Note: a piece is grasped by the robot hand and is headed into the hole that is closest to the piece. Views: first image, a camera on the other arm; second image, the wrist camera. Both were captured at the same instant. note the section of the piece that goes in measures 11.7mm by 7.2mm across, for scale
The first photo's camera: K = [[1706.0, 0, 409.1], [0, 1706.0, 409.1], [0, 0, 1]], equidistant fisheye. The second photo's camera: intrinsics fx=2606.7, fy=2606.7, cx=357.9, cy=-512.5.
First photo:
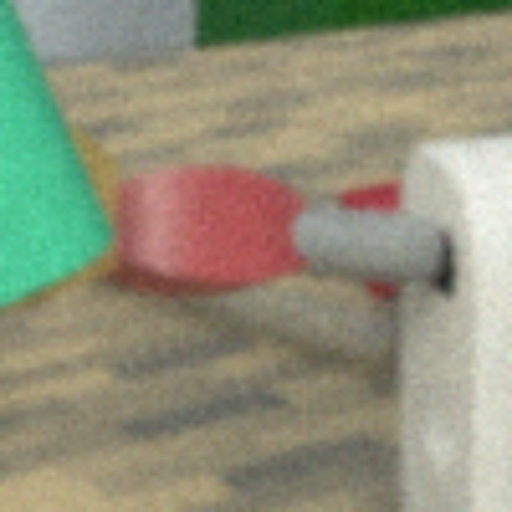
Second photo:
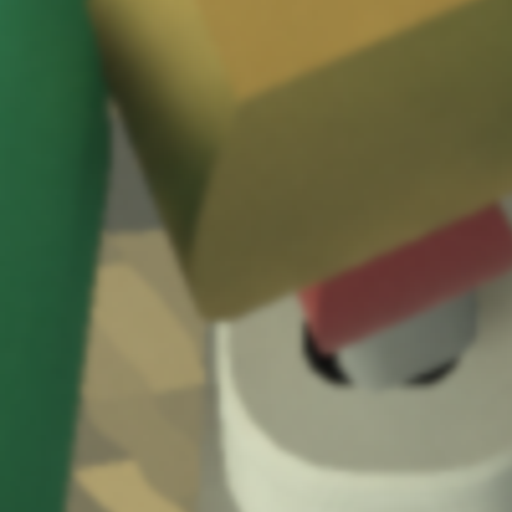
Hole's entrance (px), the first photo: [438, 257]
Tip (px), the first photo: [422, 251]
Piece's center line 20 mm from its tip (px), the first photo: [257, 238]
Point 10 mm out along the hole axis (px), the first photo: [353, 265]
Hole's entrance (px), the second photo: [382, 337]
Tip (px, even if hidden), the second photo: [407, 333]
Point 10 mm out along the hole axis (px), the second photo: [383, 274]
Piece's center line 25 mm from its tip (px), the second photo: [386, 228]
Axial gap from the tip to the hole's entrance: 1 mm
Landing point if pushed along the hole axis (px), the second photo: [407, 340]
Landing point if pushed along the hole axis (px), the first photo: [432, 250]

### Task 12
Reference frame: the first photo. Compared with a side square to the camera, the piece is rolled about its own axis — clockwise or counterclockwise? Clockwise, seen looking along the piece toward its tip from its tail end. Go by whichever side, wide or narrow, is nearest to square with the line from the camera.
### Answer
Counterclockwise

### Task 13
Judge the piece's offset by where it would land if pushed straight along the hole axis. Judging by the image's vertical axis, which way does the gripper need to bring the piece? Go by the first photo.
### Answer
Down

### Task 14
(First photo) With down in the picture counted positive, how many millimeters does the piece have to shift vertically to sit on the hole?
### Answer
1 mm

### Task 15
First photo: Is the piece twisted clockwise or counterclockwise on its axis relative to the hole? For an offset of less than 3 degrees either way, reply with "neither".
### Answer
Counterclockwise

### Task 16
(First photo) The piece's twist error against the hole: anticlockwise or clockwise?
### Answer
The twist error is anticlockwise.

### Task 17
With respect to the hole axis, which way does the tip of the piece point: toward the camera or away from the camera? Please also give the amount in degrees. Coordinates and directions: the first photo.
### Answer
8 degrees away

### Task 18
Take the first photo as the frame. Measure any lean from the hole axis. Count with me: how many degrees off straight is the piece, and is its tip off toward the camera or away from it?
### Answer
8 degrees, away from the camera.

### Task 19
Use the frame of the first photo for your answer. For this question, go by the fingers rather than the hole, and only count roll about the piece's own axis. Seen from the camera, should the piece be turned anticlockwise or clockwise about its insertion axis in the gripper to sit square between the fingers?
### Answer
Clockwise

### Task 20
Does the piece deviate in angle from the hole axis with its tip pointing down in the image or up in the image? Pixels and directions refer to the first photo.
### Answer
Down

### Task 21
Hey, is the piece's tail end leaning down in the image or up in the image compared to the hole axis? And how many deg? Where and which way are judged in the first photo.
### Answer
9 degrees up

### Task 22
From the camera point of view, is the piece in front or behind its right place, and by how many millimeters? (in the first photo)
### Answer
Behind, 2 mm

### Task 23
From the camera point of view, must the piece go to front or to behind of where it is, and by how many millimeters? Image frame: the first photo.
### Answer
To front, 2 mm
